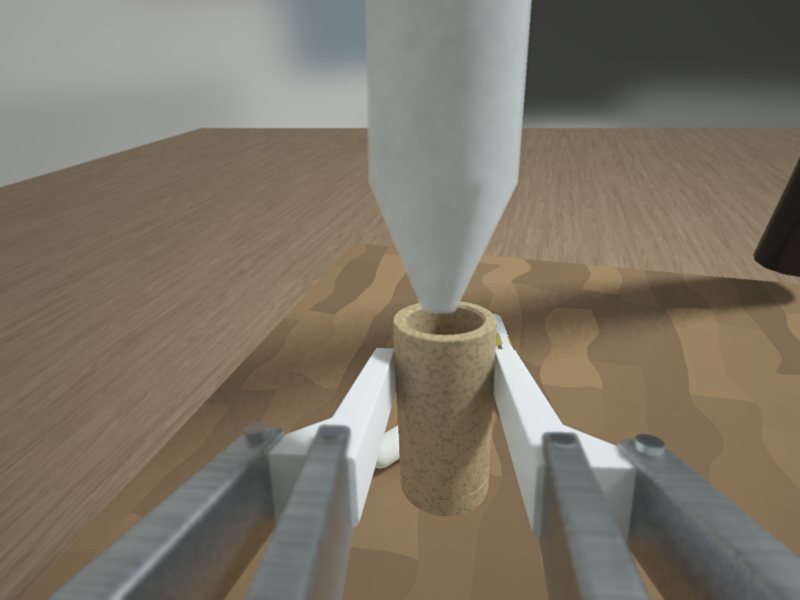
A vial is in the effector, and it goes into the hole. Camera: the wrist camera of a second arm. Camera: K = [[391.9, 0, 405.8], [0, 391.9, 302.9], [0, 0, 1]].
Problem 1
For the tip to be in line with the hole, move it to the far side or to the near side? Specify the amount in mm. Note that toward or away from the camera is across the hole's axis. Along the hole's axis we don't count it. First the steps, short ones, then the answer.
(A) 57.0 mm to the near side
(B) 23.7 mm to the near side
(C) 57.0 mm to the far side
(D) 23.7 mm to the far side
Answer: Tip at [438, 308], hole at [444, 317]
Gap along the axis ≈ 25.3 mm
Pushed straight in, it lands at [439, 437]
Its miss has a component of 111.1 px to the near side
Scale that way ≈ 1.95 px/mm
Offset = 111.1 / 1.95 = 57.0 mm
Answer: C

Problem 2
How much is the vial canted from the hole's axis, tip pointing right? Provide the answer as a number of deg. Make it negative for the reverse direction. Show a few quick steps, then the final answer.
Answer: Tip at [438, 308]
30 mm back along its center line: [444, 102]
If it were straight, that would be at [437, 98]
The difference has a component of 6.3 px right
At about 7.35 px/mm, that's 6.3 / 7.35 = 0.9 mm
Its tail end leans asin(0.9 / 30) = 2° that way, so its tip points left
Answer: -2

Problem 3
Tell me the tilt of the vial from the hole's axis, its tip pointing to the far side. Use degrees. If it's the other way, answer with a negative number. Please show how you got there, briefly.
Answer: If it were straight, the vial would be seen about 69° from end-on
It's seen about 74° from end-on
Its tail end leans 74 - 69 = 5° to the far side, so its tip points to the near side
Answer: -5
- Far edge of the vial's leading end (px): [438, 304]
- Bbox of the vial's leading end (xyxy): [422, 304, 455, 313]
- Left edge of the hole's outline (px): [405, 317]
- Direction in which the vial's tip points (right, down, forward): [0.00, 0.97, 0.26]
